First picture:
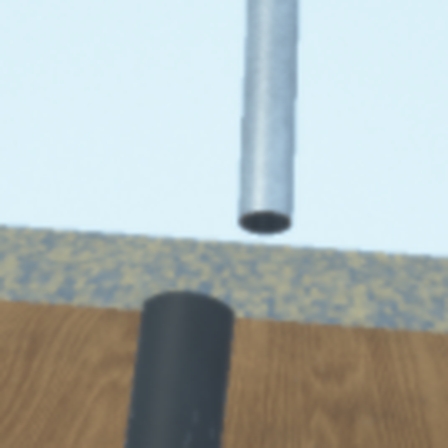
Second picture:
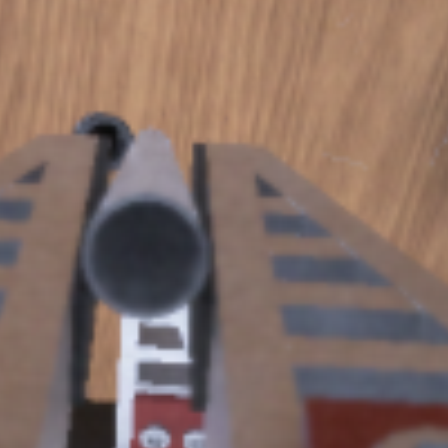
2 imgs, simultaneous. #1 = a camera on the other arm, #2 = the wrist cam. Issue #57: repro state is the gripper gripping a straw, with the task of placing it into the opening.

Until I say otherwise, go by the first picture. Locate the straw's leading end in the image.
[265, 223]
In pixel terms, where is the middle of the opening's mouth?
[189, 308]
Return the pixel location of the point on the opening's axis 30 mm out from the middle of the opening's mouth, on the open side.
[219, 49]
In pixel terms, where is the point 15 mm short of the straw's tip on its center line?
[269, 94]
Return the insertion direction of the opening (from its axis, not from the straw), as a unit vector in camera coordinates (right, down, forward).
[-0.11, 0.97, -0.23]
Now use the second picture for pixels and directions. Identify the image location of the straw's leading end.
[151, 147]
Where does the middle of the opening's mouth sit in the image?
[104, 143]
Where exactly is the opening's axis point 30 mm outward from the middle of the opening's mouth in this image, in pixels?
[111, 149]
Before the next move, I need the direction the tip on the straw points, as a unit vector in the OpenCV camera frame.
[0.01, -0.02, 1.00]
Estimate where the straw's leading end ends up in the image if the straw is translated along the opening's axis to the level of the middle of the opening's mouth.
[147, 145]
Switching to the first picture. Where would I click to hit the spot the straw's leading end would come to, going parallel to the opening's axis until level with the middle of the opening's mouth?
[255, 316]
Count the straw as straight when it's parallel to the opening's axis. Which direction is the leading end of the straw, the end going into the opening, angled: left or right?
right
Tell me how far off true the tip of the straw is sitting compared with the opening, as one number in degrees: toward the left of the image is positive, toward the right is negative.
-4°
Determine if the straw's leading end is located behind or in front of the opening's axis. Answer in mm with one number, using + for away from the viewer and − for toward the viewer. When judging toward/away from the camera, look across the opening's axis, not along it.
+0.3
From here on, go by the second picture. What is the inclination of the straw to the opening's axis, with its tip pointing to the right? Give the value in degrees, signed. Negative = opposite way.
+4
